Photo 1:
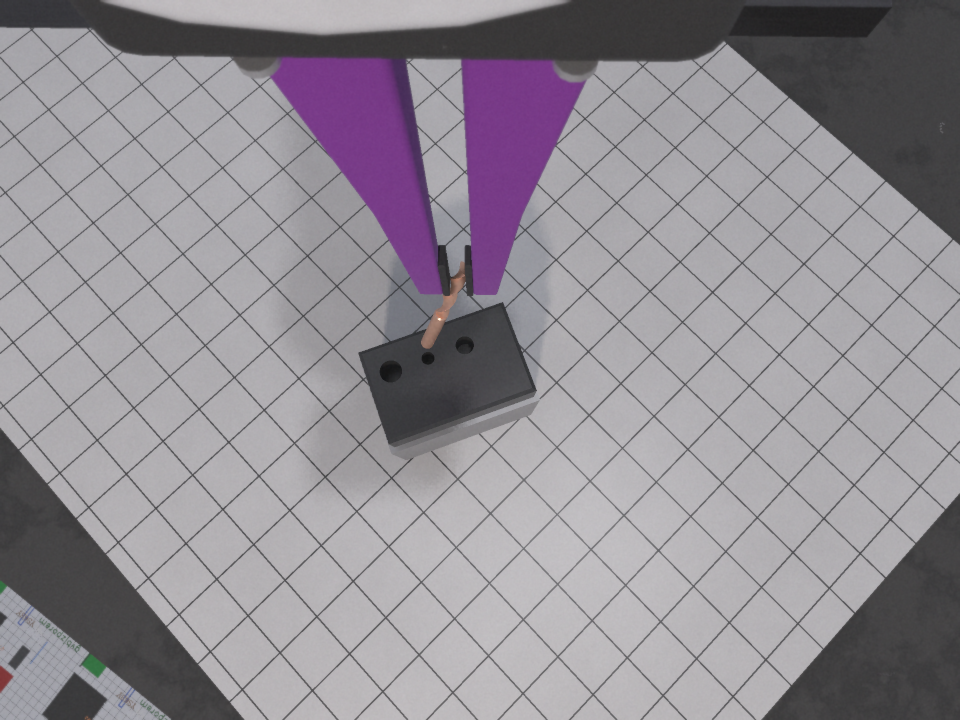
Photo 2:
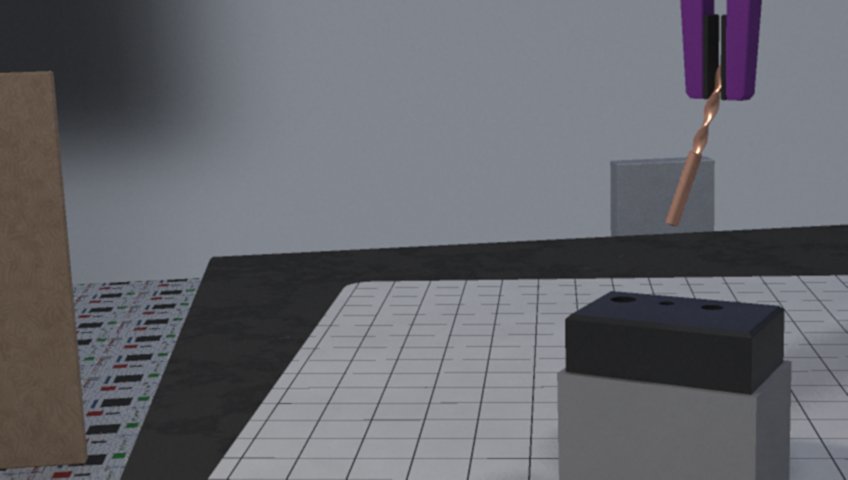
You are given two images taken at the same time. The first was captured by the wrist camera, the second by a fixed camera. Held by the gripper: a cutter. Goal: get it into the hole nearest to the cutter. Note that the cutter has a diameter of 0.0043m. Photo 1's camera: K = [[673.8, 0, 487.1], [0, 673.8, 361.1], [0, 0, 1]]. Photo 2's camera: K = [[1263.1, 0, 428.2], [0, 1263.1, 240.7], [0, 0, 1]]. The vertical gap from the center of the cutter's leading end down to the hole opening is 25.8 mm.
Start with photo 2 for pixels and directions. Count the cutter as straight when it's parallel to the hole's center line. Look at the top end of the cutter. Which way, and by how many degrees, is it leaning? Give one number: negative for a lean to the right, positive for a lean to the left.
-18.2°

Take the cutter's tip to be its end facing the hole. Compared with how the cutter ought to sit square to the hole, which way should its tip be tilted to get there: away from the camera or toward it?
Toward it

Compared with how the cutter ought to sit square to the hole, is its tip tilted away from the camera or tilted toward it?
Away from the camera

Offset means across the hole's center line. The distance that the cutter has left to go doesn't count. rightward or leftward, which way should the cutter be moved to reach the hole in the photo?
leftward

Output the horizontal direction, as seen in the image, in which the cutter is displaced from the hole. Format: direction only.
right

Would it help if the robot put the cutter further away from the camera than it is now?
Yes

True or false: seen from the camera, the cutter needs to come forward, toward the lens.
False
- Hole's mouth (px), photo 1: (427, 358)
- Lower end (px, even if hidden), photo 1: (427, 343)
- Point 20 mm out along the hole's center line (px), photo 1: (423, 347)
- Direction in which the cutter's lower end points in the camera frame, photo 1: [-0.27, 0.35, 0.90]
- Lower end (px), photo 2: (671, 224)
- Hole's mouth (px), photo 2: (666, 303)
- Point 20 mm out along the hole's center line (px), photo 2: (666, 241)
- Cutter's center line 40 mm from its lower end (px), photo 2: (713, 102)
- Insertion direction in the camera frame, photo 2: [0.03, 0.98, 0.19]
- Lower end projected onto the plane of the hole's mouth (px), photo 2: (671, 304)
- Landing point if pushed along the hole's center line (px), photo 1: (432, 358)

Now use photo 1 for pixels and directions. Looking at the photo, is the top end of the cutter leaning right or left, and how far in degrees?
Right, 15.0°
